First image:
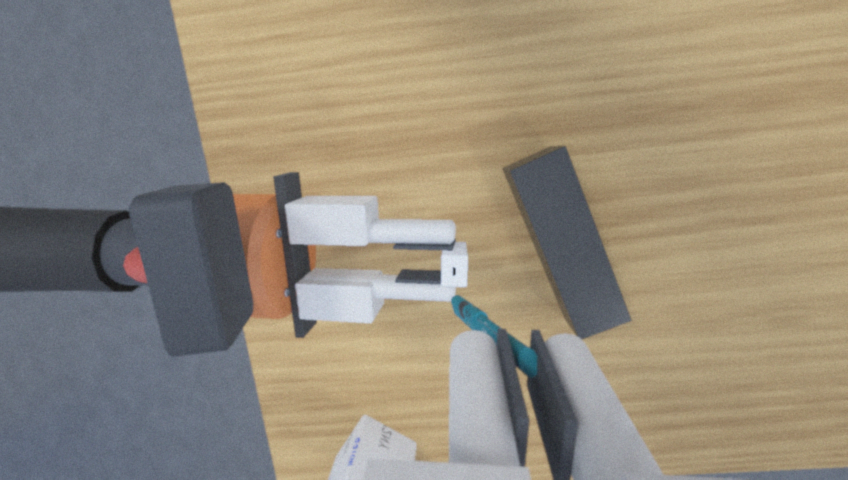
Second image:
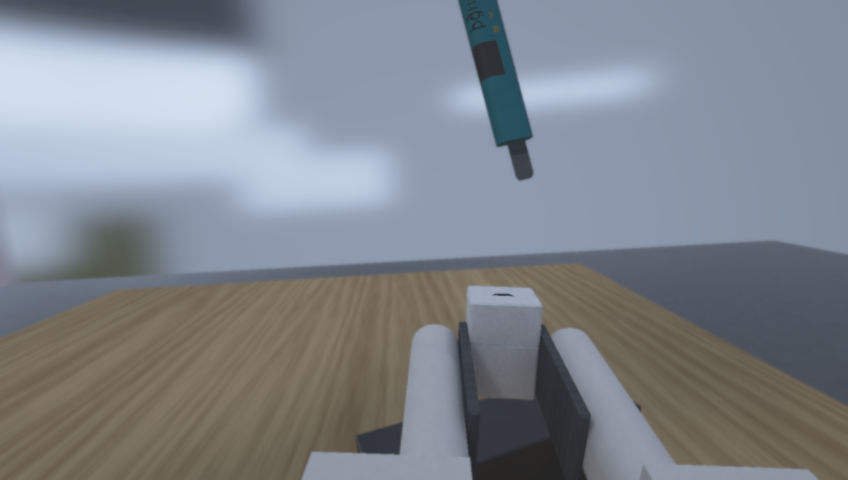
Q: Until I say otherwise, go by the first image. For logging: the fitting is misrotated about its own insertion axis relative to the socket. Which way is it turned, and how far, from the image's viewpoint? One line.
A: counterclockwise 17 degrees
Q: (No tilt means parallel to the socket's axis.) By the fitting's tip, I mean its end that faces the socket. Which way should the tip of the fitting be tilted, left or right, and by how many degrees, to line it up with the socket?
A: Right, 11 degrees
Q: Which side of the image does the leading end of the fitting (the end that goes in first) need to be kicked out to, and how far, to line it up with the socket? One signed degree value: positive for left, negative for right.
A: -11°
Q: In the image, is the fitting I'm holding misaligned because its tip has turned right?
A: No
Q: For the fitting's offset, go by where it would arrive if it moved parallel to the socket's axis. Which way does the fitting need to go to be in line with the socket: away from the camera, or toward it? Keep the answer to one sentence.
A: It needs to go toward the camera.
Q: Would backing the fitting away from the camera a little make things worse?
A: Yes
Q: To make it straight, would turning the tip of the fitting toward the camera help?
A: Yes
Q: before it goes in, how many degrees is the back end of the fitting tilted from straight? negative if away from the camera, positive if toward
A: +16°
